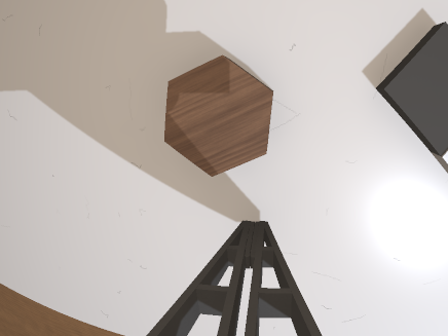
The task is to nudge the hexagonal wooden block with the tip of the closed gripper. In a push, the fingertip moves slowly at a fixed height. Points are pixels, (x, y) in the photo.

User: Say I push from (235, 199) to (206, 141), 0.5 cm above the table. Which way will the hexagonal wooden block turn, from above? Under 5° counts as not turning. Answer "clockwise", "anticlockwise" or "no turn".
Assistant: clockwise
